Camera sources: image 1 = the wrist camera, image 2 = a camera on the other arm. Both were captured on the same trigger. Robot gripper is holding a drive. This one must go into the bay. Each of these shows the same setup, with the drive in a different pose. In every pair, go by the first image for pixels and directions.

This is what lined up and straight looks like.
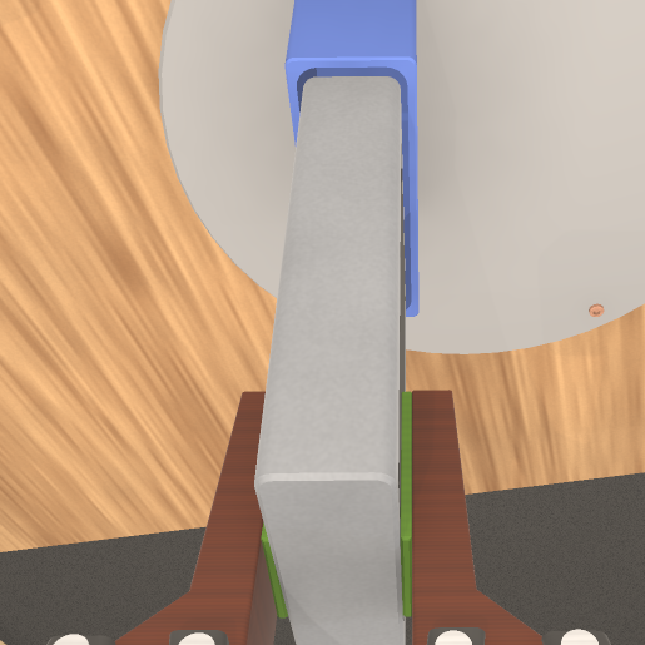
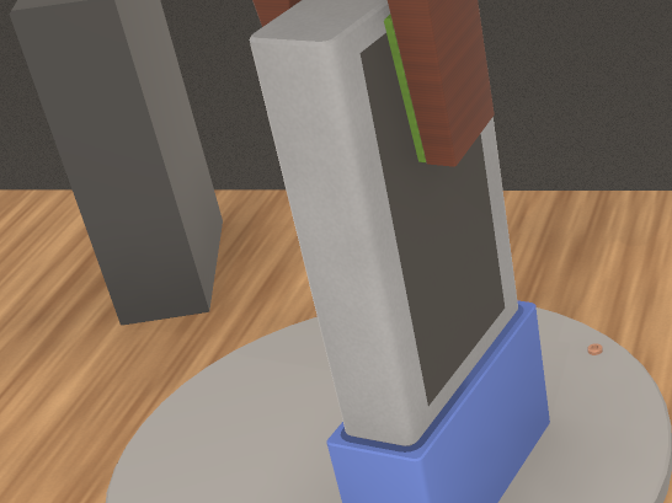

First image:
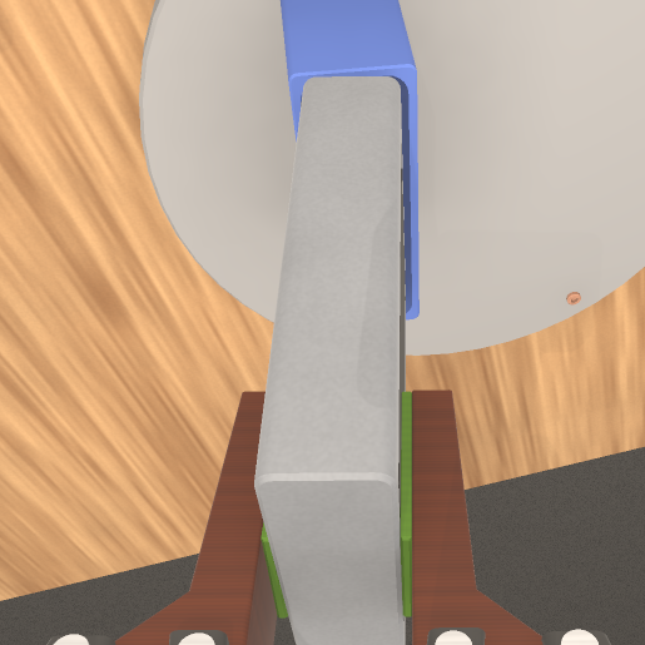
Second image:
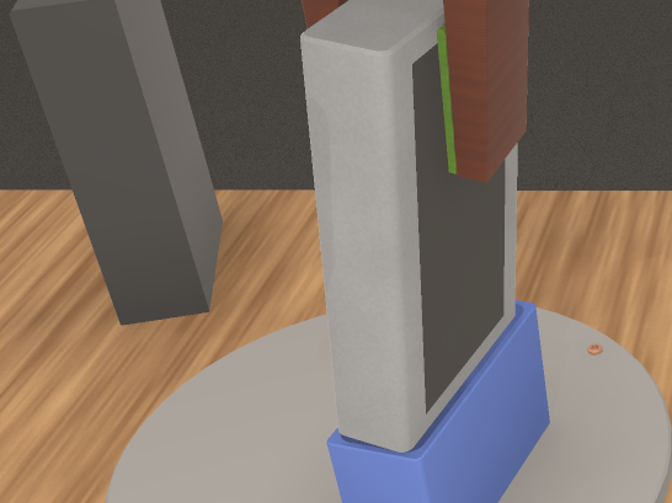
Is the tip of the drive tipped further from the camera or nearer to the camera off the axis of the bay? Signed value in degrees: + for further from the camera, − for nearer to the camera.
0
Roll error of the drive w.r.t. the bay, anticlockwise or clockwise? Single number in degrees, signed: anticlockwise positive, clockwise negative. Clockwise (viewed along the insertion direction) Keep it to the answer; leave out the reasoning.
0
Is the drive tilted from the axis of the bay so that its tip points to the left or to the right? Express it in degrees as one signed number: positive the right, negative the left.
8
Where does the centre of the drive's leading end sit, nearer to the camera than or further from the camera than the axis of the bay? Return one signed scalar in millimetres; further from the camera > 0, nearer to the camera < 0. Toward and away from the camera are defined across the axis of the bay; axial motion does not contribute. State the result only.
-3.1
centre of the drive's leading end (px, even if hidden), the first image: (360, 206)
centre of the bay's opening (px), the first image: (362, 214)

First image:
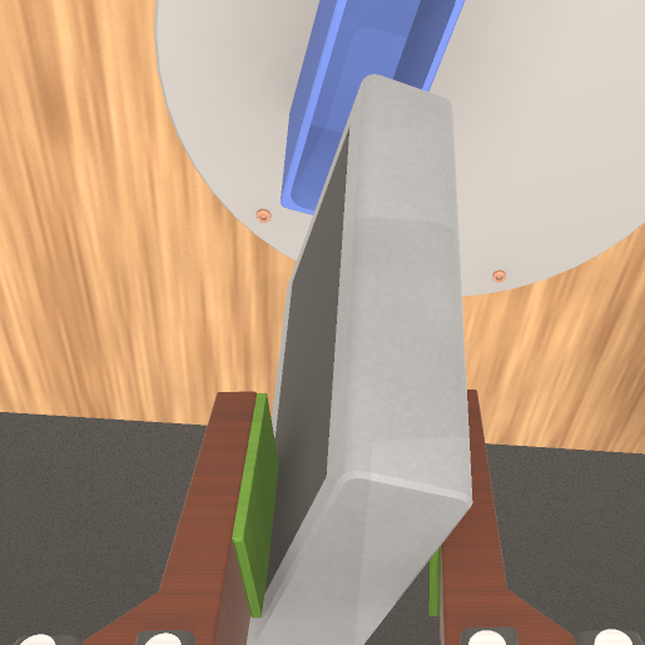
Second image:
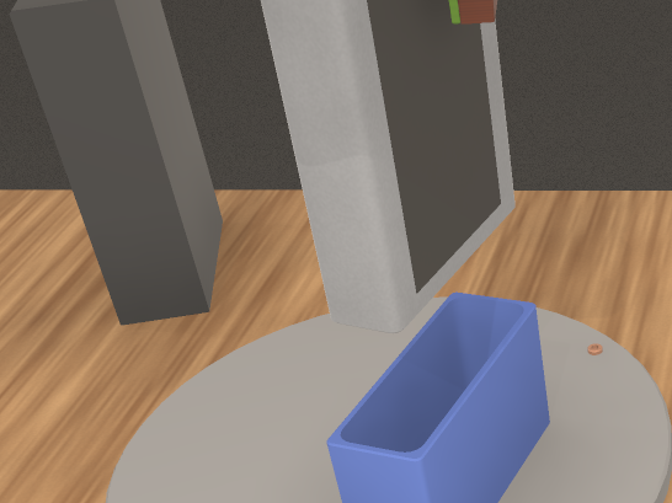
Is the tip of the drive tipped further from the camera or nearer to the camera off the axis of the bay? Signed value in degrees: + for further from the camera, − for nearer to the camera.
0
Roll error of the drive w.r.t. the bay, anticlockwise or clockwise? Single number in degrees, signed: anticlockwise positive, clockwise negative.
-2
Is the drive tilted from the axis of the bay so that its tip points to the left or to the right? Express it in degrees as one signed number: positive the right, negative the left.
1
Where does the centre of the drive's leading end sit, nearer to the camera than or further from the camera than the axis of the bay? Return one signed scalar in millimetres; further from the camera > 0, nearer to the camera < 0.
7.3
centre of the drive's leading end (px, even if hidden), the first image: (361, 206)
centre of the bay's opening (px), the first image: (365, 106)

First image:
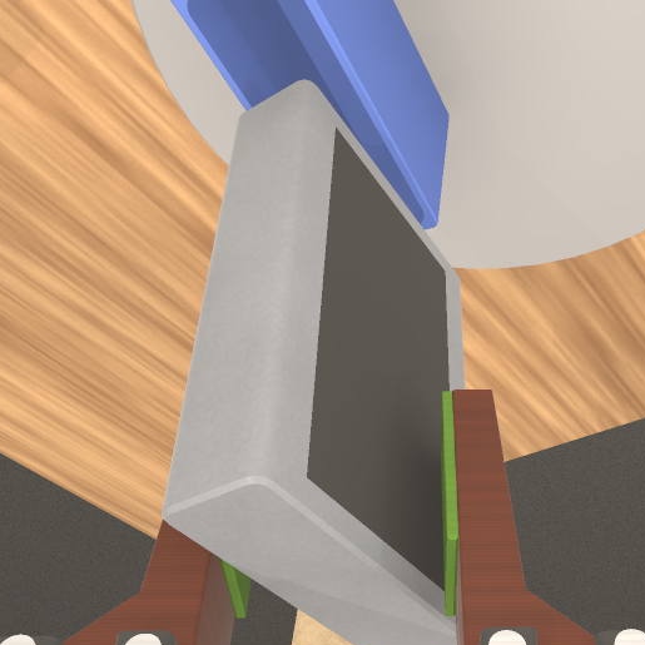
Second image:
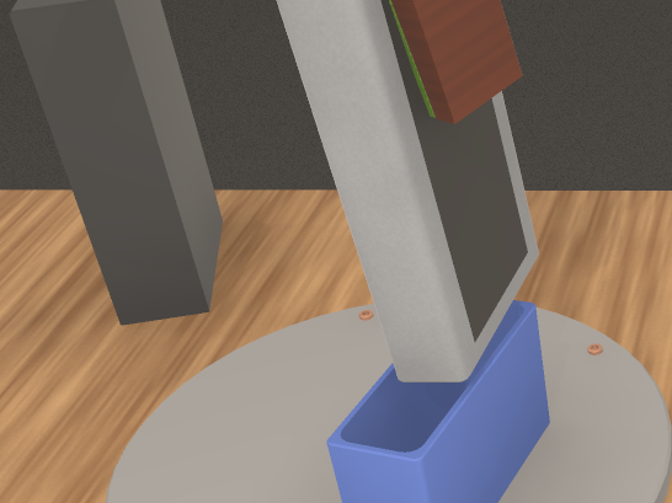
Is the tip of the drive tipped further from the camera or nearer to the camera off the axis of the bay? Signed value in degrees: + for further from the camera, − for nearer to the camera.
4
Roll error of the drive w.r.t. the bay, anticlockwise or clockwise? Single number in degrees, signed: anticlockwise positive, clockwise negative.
6
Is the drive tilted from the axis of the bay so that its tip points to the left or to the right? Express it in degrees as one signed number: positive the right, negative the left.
-4
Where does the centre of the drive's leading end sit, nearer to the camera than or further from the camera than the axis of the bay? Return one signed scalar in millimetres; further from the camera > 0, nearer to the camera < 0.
15.1
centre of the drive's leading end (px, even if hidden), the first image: (358, 206)
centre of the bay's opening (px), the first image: (317, 122)

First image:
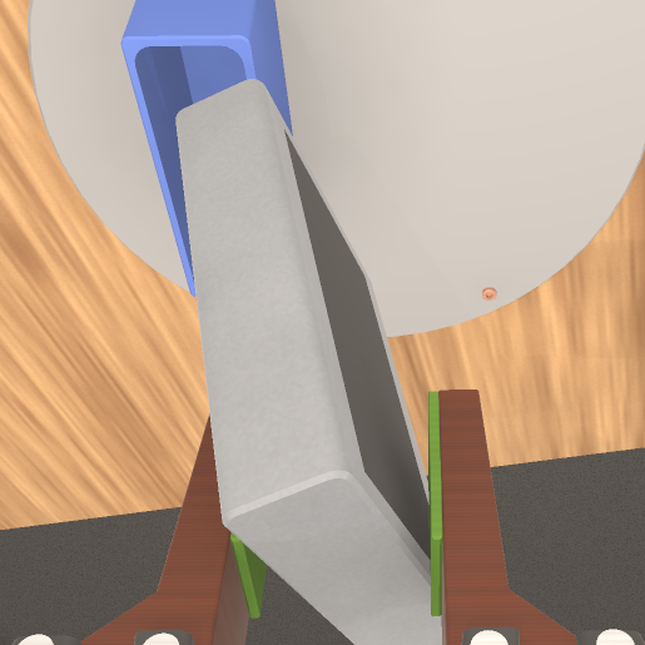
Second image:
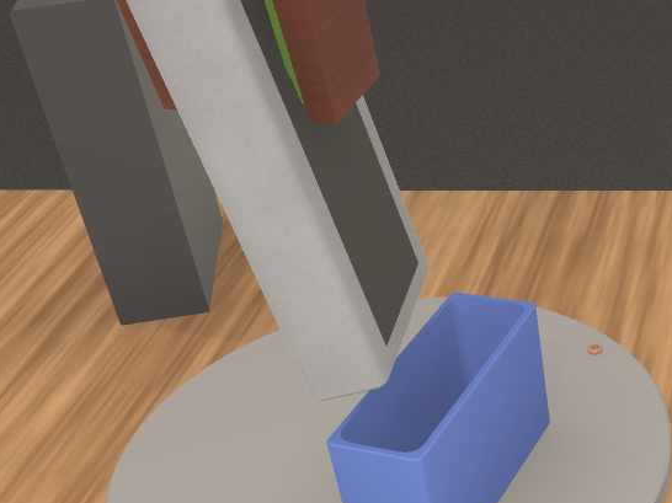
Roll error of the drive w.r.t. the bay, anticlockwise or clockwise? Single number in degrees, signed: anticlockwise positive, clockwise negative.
18
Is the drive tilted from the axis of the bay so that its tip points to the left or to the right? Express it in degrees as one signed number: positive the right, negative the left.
-12
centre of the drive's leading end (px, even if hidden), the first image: (284, 210)
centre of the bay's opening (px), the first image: (216, 185)

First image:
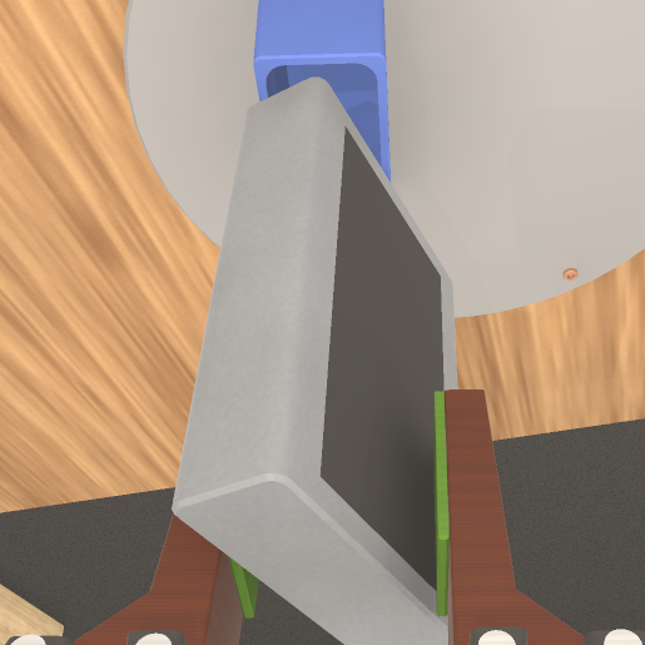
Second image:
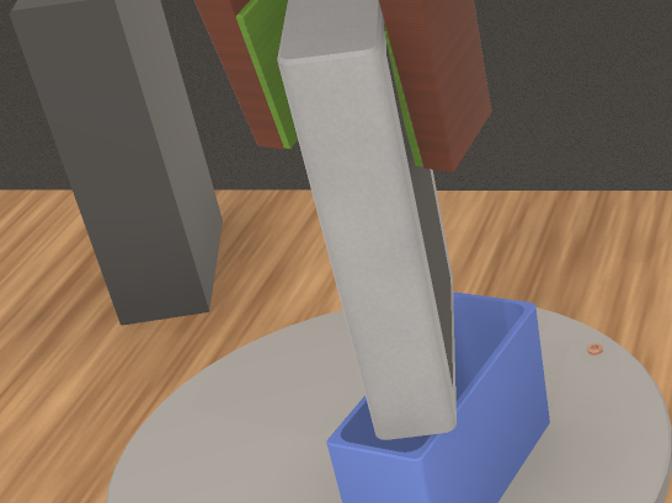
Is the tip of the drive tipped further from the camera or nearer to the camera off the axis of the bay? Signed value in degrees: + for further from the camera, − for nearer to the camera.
5
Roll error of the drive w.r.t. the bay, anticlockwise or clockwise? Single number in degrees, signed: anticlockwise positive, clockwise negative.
26
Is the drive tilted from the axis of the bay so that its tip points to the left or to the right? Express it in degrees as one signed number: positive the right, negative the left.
2
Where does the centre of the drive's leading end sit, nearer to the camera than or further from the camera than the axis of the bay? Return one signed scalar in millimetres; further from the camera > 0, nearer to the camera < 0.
0.3
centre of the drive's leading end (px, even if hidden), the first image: (358, 206)
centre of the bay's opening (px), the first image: (333, 195)
